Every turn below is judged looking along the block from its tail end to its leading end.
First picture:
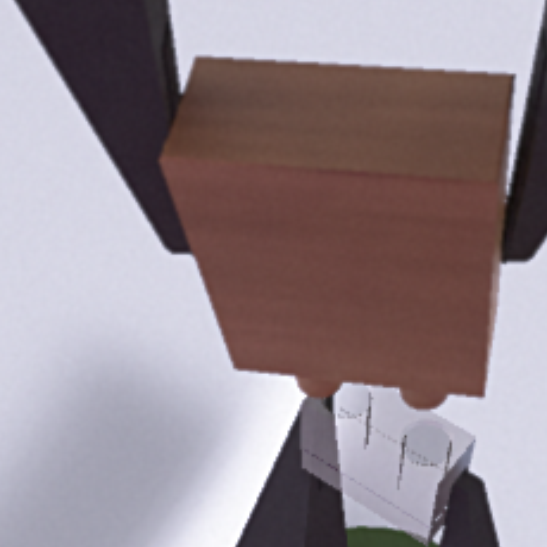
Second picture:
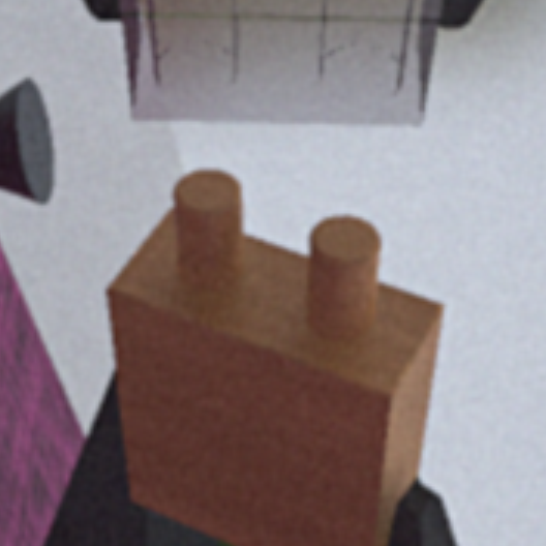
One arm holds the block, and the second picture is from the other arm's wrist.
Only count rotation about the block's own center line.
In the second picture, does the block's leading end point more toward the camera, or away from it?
toward

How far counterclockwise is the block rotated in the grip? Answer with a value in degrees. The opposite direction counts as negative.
-9.1

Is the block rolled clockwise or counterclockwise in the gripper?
clockwise
